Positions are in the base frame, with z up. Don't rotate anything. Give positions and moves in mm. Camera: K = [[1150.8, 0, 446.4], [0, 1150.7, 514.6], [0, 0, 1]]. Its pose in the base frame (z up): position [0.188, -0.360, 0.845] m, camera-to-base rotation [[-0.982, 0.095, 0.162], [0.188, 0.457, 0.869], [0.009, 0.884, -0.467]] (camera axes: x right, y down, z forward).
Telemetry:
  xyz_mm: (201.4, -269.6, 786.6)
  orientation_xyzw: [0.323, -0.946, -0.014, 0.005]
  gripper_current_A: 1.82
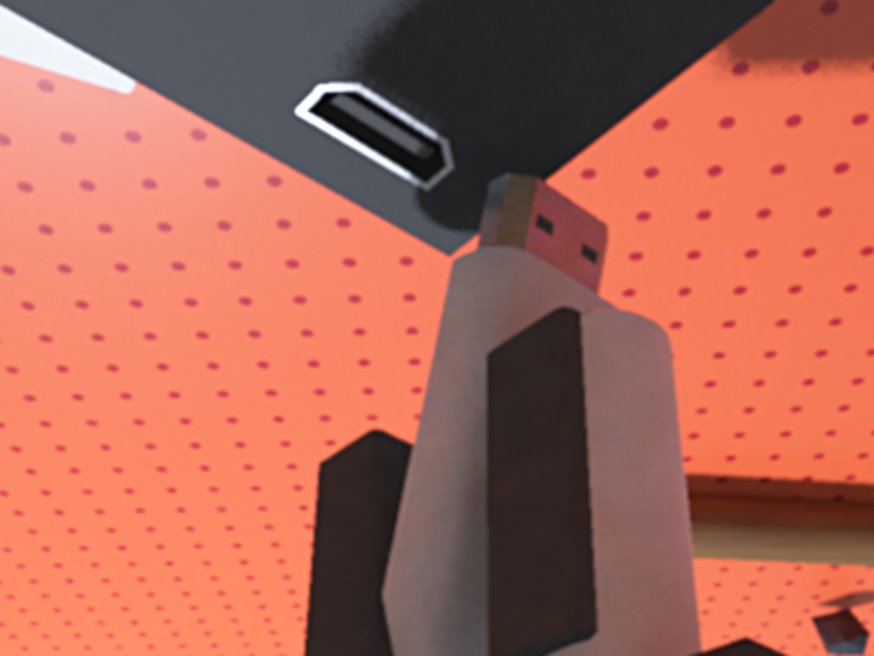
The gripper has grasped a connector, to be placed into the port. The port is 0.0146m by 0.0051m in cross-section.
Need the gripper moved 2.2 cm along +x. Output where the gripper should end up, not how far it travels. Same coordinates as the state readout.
(223.4, -269.6, 786.6)
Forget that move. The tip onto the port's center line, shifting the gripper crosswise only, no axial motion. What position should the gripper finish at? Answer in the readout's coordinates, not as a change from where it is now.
(216.8, -278.2, 786.6)
